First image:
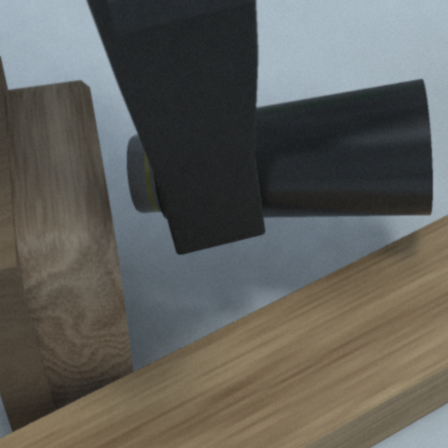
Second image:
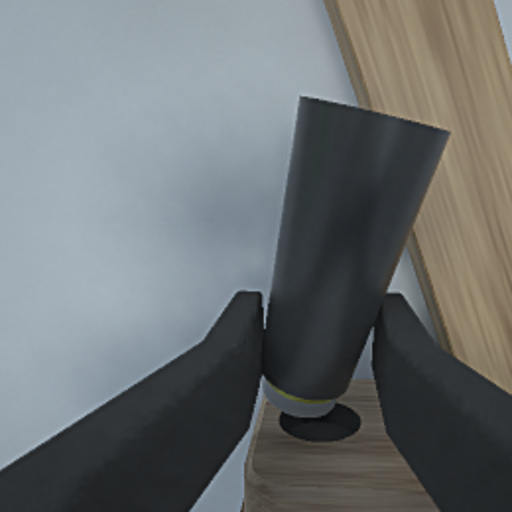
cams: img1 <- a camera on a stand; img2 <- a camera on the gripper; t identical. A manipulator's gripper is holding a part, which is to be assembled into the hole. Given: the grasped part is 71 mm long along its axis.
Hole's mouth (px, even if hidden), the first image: (106, 201)
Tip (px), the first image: (135, 174)
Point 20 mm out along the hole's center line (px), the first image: (185, 189)
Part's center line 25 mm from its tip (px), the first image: (234, 165)
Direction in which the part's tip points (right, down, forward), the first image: [-0.98, 0.07, 0.19]
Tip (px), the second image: (298, 393)
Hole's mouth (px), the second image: (319, 419)
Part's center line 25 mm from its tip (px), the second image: (321, 309)
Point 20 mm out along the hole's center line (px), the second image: (320, 349)
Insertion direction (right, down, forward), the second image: [0.00, 0.98, 0.18]
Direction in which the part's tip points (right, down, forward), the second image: [-0.22, 0.91, 0.34]
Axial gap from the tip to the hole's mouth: 8 mm
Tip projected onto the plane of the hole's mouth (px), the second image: (298, 422)
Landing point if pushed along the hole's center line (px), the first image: (102, 179)

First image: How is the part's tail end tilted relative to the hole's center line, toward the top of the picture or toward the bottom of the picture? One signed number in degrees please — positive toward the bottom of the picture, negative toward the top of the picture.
3

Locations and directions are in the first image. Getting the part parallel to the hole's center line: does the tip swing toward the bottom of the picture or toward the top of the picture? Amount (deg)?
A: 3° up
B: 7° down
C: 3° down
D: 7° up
C

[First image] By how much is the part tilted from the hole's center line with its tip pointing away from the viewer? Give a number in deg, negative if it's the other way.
16

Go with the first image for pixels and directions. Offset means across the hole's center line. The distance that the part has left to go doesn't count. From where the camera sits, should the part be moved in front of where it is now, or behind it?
in front

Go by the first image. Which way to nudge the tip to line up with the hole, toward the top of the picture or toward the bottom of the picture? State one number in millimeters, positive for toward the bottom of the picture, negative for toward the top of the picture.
6

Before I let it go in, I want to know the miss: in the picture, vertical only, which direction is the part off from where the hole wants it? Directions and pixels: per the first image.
Up

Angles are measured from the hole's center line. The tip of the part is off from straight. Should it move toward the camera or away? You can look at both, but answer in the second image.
toward

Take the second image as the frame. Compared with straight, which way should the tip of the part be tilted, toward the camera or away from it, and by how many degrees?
Toward the camera, 9°
